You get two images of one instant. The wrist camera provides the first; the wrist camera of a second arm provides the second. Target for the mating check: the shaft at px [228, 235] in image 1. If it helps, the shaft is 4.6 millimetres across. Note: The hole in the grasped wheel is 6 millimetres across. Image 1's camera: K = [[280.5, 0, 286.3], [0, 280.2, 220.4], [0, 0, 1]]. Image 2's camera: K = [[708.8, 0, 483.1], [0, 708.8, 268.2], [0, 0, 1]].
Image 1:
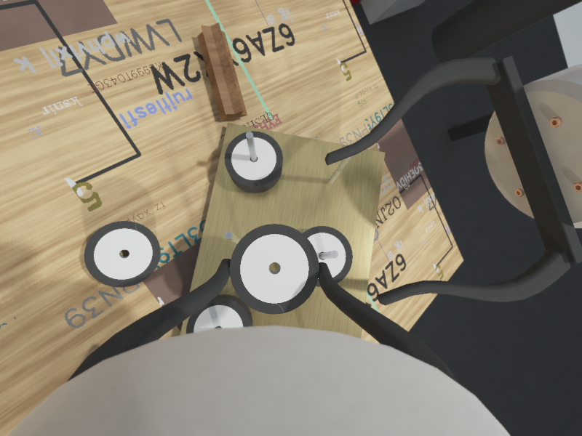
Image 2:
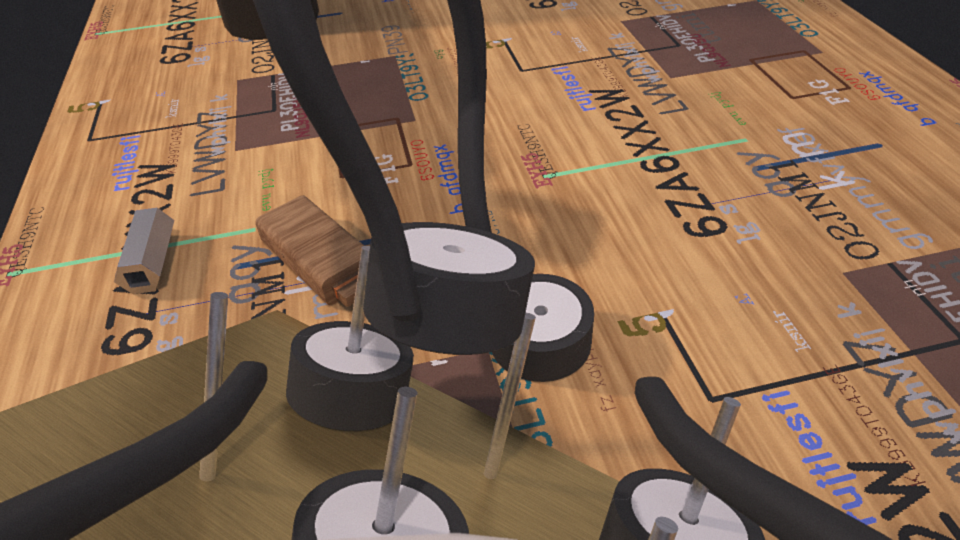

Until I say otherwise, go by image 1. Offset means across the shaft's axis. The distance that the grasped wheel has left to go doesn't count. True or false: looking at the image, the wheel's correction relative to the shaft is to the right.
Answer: False
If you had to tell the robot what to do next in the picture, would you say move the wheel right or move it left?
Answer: I'd say move it left.
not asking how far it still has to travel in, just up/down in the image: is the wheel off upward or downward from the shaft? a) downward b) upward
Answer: a
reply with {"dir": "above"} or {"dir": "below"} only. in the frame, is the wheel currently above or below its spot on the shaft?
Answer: {"dir": "below"}
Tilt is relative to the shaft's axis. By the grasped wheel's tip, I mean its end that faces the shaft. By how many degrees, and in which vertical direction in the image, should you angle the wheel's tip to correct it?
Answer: 2° down
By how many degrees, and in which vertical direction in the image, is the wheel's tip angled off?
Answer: 2° up
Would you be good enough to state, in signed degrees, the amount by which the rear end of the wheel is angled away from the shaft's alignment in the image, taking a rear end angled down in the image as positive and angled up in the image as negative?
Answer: +2°
